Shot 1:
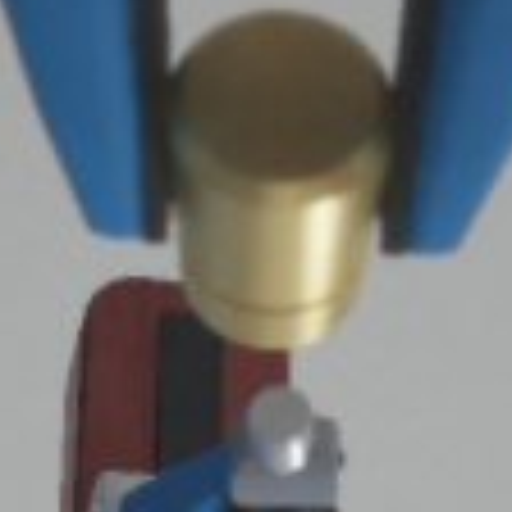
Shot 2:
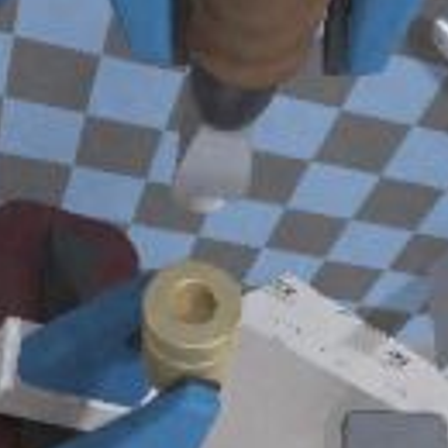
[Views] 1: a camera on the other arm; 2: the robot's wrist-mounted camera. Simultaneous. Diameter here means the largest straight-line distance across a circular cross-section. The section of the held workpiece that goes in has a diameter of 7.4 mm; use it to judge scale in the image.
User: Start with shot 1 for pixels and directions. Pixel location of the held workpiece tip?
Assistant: (280, 413)
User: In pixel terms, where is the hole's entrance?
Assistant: (272, 265)
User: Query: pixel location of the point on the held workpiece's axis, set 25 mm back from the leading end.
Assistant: (290, 504)
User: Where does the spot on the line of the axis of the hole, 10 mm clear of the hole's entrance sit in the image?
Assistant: (270, 317)
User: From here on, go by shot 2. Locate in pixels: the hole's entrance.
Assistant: (193, 302)
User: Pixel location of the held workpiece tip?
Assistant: (199, 187)
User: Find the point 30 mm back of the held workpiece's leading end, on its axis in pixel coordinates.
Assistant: (243, 45)
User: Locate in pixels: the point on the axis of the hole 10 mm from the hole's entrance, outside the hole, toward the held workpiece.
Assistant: (196, 272)
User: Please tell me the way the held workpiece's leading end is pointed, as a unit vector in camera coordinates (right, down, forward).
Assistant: [-0.19, 0.30, 0.93]
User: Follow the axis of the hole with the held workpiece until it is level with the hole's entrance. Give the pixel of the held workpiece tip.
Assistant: (187, 311)
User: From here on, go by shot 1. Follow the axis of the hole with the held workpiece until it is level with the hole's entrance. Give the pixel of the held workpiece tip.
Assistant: (292, 258)
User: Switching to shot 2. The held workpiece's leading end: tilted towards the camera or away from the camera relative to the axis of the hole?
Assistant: away
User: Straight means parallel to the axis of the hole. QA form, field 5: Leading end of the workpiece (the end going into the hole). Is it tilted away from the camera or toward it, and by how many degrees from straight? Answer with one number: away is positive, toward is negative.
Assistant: 5°
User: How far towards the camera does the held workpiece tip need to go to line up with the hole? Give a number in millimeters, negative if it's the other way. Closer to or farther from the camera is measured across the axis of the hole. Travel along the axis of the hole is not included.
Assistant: -1.7
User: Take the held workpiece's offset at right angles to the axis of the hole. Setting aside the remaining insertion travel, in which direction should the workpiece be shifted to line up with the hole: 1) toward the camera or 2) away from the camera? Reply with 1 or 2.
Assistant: 2
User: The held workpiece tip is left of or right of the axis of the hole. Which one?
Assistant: left
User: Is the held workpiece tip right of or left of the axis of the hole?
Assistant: left
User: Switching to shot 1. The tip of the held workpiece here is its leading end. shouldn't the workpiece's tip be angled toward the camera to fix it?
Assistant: yes
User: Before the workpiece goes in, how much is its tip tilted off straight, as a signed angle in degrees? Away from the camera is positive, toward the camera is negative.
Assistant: +6°
